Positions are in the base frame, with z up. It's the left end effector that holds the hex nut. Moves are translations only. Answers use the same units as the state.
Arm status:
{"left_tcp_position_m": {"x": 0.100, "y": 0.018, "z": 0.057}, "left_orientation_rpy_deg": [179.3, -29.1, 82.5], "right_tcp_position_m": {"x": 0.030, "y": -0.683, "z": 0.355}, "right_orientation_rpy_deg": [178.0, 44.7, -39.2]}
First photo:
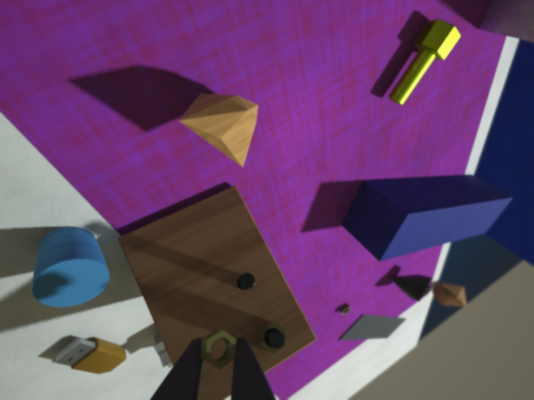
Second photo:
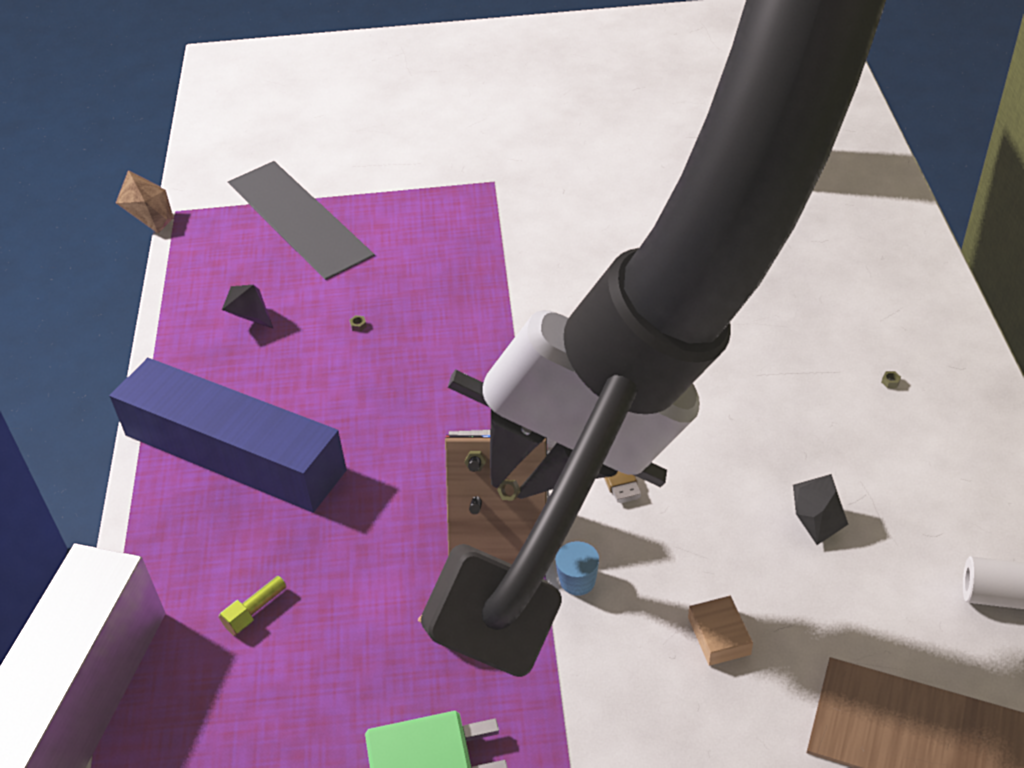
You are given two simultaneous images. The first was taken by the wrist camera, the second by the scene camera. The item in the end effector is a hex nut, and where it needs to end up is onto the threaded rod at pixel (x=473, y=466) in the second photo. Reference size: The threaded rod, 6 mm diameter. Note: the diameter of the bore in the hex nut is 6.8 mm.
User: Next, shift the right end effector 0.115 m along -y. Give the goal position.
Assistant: {"x": 0.030, "y": -0.798, "z": 0.355}
